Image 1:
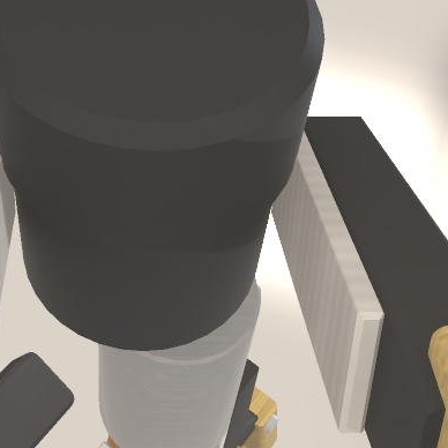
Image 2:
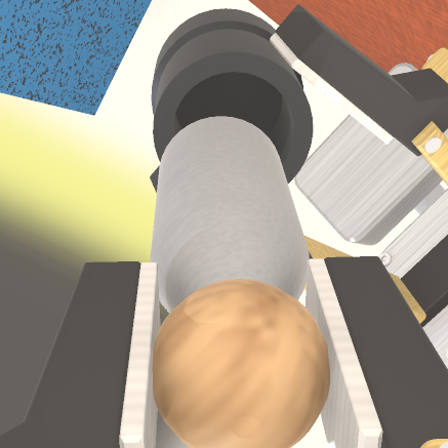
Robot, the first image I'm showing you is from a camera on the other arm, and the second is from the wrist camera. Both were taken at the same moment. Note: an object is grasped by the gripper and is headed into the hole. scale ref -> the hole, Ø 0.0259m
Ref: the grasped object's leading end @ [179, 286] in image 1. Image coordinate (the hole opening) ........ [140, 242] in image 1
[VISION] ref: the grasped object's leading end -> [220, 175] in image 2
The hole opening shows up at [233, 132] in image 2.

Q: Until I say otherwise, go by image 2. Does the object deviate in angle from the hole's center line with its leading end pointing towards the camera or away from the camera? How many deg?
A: 0°

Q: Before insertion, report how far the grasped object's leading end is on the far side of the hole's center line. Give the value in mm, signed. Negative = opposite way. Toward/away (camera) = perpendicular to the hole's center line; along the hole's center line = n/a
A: 5

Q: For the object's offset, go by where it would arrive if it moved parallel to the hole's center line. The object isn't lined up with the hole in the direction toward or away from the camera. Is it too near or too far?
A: Too far

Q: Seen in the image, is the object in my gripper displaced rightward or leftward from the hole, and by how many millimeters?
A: Leftward, 4 mm
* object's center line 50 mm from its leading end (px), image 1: [162, 419]
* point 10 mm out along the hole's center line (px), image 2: [235, 148]
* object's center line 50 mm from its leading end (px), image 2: [232, 296]
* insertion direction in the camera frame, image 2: [-0.03, -0.45, 0.89]
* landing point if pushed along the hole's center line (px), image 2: [218, 158]
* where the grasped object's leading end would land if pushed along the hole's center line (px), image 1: [183, 249]

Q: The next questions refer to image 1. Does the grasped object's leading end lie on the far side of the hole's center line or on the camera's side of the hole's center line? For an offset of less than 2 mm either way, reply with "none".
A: none
